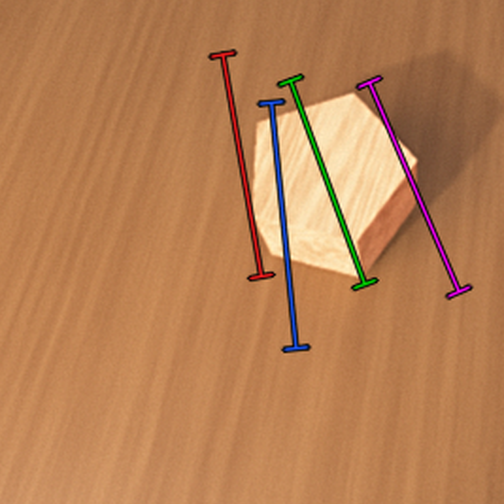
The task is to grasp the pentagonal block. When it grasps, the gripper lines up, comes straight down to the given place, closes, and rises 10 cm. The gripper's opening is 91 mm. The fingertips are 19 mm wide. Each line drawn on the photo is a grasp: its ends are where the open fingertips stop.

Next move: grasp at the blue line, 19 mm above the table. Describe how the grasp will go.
It's held firmly, and lifts cleanly.
